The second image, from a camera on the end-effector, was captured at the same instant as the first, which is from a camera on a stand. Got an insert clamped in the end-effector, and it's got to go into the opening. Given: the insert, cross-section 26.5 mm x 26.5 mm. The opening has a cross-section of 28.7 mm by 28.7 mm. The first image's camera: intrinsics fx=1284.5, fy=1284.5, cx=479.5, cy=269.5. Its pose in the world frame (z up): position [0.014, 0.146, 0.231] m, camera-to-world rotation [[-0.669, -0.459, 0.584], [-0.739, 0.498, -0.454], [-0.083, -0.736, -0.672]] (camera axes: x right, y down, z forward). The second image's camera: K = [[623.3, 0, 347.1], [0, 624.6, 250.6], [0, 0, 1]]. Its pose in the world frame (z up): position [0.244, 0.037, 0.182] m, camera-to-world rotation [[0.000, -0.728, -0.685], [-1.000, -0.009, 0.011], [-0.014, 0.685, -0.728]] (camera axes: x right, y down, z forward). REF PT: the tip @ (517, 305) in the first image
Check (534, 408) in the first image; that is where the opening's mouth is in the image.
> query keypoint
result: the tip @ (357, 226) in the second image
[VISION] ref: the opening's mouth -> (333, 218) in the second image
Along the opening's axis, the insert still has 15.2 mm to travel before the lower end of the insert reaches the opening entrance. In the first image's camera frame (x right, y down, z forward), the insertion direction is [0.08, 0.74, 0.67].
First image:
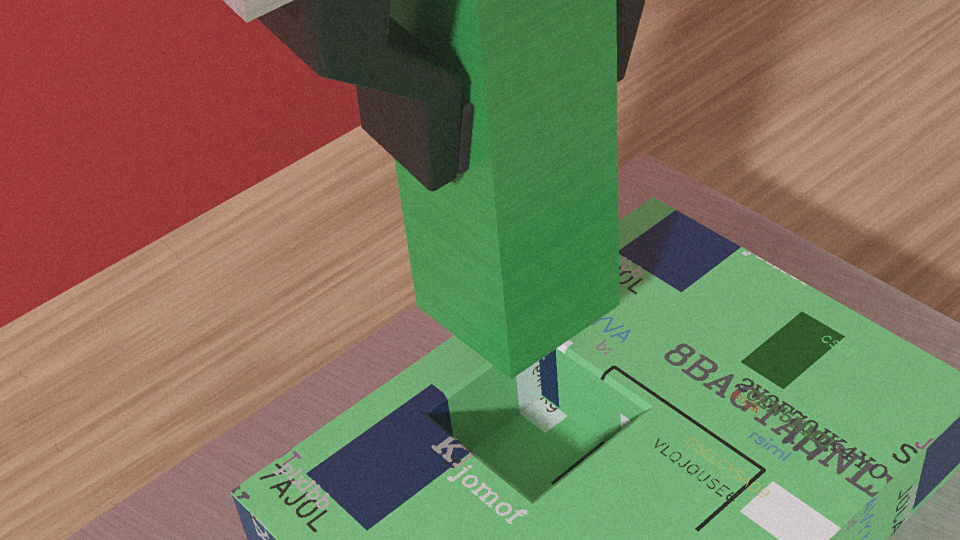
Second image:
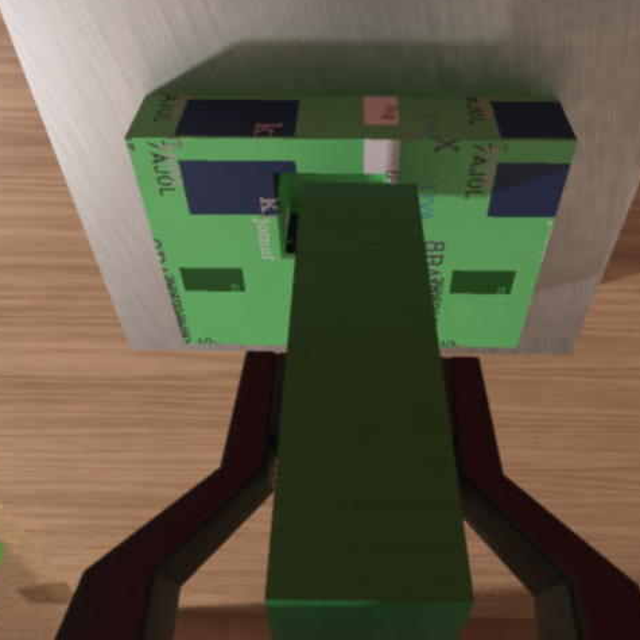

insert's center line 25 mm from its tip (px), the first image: (508, 198)
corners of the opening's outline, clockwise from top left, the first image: (426, 410), (536, 330), (645, 406), (532, 497)
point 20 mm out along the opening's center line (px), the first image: (528, 332)
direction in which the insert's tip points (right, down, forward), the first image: [0.08, 0.75, 0.66]
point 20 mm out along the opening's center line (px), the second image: (330, 270)
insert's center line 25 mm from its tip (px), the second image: (358, 302)
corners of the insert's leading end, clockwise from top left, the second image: (301, 181), (416, 183), (406, 266), (304, 264)
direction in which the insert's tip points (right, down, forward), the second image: [0.00, -0.68, 0.74]
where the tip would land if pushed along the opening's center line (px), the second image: (357, 188)
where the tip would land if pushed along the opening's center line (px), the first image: (522, 362)
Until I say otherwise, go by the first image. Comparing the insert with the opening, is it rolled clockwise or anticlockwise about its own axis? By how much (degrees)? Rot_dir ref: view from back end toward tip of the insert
1 degree clockwise
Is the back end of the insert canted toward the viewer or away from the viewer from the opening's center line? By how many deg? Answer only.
1 degree away
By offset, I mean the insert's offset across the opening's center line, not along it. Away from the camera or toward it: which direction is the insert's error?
Away from the camera.
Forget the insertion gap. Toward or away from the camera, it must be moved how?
Toward the camera
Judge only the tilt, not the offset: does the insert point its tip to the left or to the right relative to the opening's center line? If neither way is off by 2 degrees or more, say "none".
none
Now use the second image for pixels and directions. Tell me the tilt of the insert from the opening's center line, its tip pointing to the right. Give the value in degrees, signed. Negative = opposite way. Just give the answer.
-1
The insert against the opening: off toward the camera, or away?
toward the camera
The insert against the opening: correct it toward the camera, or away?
away
